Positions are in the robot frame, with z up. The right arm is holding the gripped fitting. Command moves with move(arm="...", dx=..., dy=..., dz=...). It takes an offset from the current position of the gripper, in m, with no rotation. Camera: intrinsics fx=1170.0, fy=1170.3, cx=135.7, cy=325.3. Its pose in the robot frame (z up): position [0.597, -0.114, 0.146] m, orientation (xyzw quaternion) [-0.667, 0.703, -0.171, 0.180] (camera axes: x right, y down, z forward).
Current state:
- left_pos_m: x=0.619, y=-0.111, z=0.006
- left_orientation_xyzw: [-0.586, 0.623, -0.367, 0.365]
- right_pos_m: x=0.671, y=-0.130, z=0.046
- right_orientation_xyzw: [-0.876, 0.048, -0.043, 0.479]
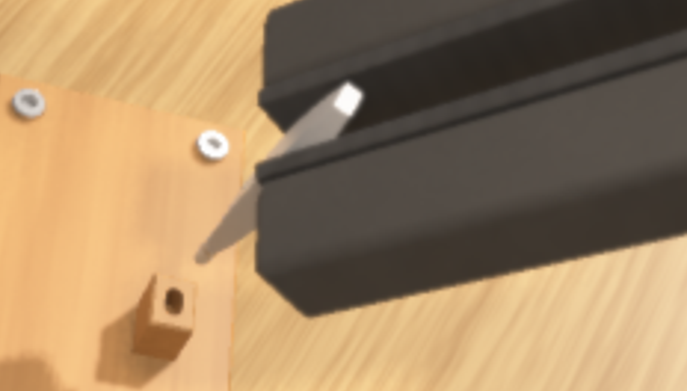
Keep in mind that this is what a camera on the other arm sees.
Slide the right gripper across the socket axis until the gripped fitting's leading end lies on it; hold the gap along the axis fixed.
move(arm="right", dx=0.000, dy=0.000, dz=0.000)
